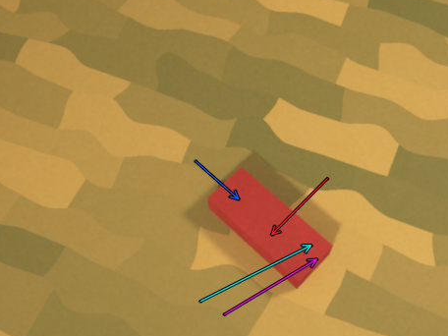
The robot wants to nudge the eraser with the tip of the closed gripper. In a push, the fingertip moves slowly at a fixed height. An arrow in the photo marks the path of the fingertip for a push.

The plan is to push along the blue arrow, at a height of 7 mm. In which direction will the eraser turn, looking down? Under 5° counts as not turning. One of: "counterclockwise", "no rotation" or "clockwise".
no rotation
